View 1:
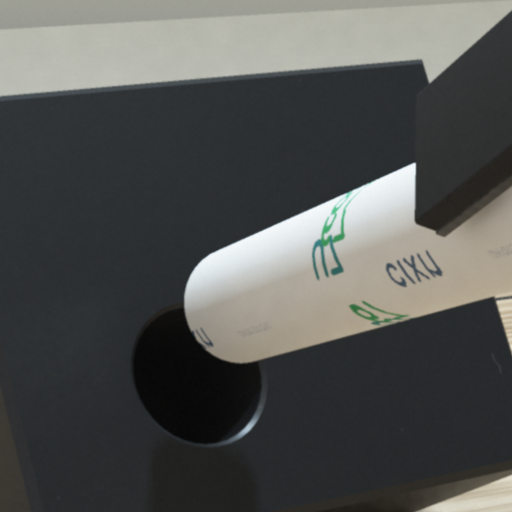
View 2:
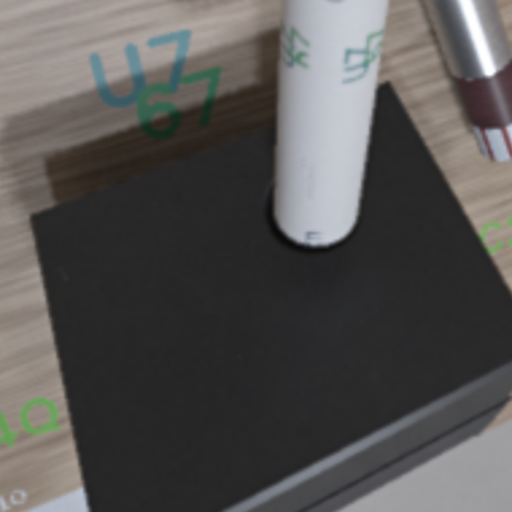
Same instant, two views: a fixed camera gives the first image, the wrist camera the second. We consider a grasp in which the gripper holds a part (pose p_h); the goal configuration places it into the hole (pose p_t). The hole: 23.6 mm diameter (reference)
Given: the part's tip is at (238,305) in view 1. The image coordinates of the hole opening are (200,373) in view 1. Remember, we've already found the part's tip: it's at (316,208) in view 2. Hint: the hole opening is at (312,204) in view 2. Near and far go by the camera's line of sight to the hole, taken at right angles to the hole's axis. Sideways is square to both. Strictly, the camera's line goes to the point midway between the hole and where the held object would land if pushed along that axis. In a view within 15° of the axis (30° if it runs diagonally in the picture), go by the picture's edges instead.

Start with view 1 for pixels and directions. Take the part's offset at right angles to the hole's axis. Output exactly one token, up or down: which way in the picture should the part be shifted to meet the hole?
down
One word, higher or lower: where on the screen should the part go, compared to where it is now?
lower
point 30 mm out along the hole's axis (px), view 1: (284,320)
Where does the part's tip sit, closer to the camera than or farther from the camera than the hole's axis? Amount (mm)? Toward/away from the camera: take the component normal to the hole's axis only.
farther, 4.5 mm
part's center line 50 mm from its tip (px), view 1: (376,256)
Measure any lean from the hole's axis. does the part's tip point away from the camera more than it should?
yes
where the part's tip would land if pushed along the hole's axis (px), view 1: (200,331)
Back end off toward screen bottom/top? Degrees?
Toward screen bottom, 6°
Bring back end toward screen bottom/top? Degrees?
Toward screen top, 6°
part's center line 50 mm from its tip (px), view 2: (330,47)
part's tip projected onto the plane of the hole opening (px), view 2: (316,233)
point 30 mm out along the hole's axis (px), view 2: (312,146)
